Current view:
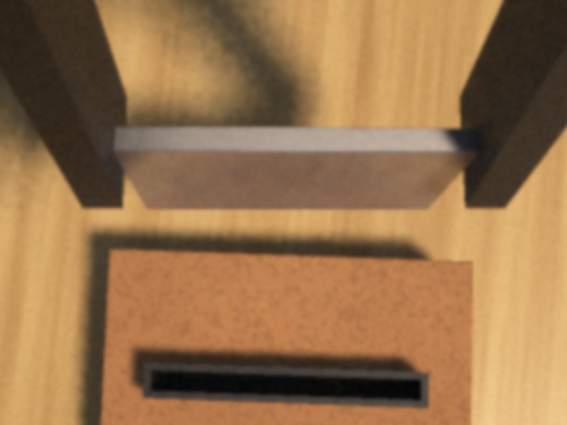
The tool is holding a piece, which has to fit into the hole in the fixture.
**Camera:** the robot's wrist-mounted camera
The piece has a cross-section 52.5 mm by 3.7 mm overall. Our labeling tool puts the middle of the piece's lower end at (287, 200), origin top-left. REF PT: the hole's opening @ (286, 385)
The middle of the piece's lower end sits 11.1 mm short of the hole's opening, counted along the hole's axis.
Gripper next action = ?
Twist the piece 2 degrees clockwise, as seen from its rear end. Shift the piece 35 mm toward the bottom of the picture. Then guide it straight in.
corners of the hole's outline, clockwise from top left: (151, 369), (422, 379), (421, 400), (150, 391)
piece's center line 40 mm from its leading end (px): (295, 146)
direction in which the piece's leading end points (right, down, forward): [-0.01, 0.13, 0.99]
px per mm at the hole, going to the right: 5.1
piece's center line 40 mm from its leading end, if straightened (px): (292, 154)
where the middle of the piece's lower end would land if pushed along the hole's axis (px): (286, 209)
